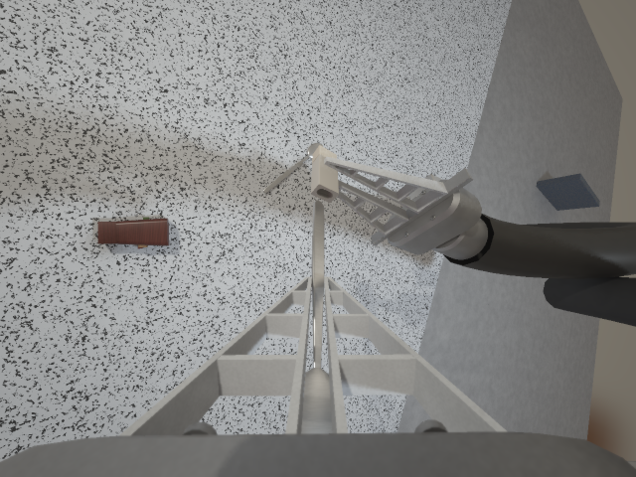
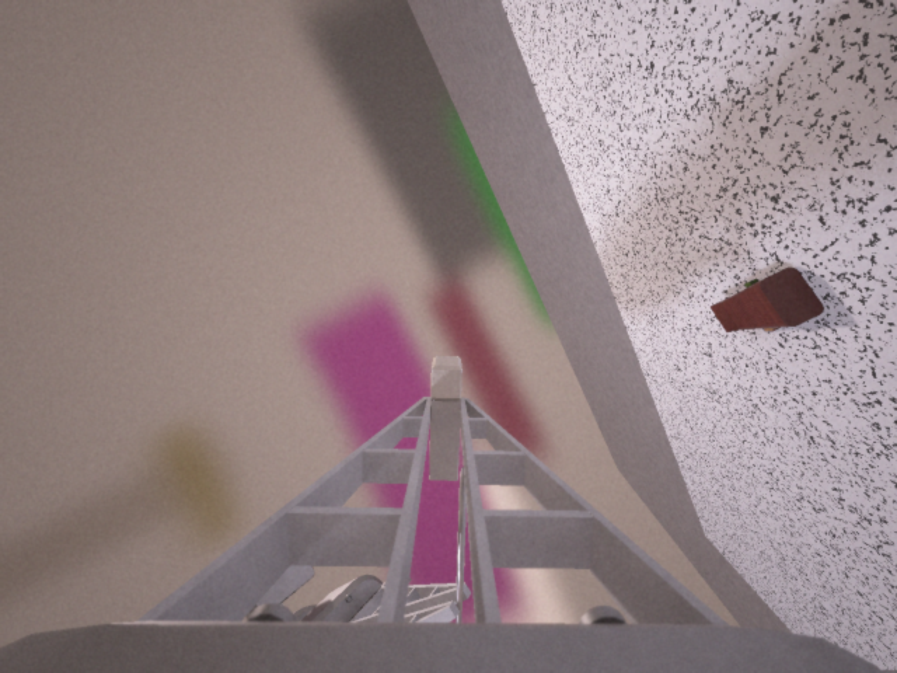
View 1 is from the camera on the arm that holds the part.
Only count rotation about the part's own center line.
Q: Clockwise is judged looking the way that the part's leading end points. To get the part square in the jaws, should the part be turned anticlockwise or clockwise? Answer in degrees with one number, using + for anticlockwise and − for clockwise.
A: 31
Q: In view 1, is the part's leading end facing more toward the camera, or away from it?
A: away
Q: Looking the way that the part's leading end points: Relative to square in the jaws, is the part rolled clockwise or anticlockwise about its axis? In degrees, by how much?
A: clockwise, 31°
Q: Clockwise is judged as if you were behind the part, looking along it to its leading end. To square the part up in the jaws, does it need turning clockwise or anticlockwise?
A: anticlockwise
